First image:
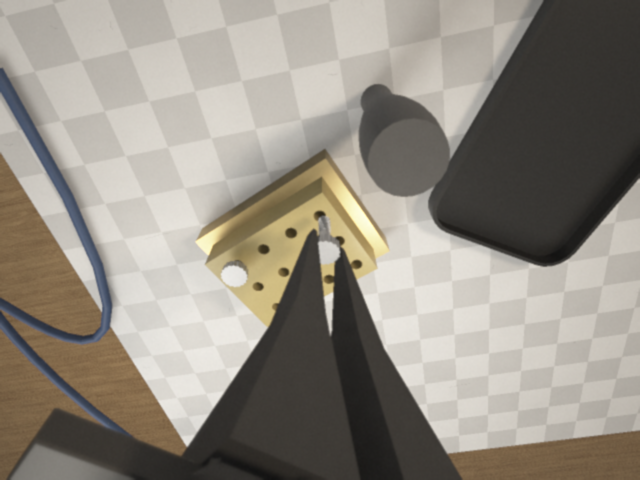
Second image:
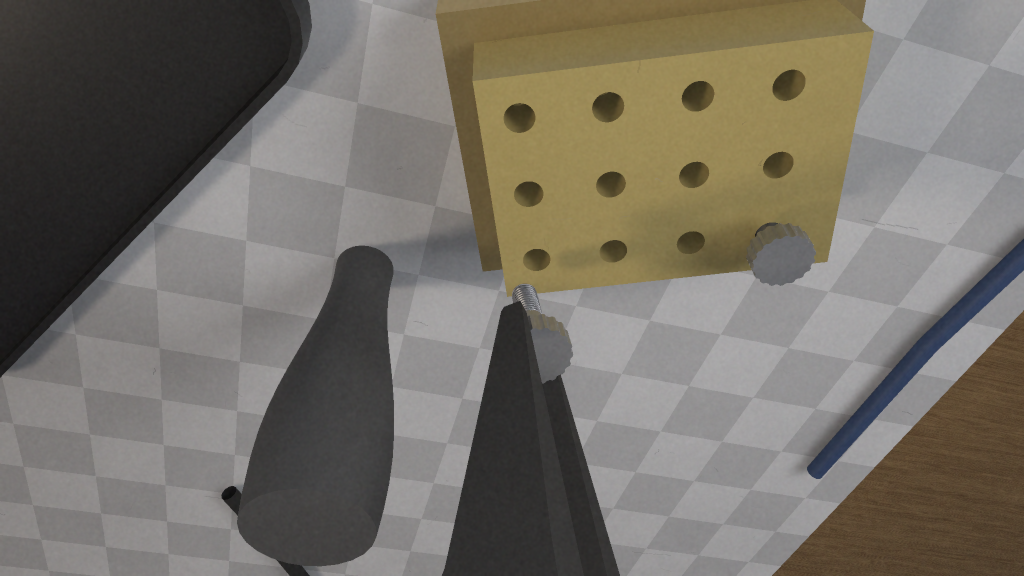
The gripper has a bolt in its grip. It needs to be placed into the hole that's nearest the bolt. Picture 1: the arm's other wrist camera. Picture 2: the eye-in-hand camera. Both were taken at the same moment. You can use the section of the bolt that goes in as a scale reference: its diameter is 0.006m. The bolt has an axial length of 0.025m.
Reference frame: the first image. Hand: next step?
Swing the bolt's rear end 8.7° toward the camera, pivoting on its tip. Shift the bolt 2.4 mm left and 3.2 mm away from the camera. Then slide it straight in.
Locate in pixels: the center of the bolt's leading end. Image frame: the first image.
[324, 220]
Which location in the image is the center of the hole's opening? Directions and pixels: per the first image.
[319, 216]
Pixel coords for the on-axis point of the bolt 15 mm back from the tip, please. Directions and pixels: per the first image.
[324, 239]
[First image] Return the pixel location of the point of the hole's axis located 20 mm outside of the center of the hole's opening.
[319, 235]
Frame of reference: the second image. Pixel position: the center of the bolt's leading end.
[524, 293]
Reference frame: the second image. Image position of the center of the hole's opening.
[536, 260]
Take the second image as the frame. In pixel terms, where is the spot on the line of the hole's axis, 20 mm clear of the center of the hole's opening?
[541, 313]
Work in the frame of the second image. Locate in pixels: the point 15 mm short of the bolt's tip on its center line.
[532, 329]
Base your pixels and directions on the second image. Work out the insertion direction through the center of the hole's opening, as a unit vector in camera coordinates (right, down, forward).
[-0.03, -0.63, 0.78]
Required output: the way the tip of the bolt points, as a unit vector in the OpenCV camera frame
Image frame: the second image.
[-0.11, -0.52, 0.85]
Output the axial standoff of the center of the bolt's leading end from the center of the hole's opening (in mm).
10.7
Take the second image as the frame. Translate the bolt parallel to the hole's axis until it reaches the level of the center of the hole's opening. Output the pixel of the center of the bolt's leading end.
[522, 266]
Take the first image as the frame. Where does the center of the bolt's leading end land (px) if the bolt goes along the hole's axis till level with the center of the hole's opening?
[324, 210]
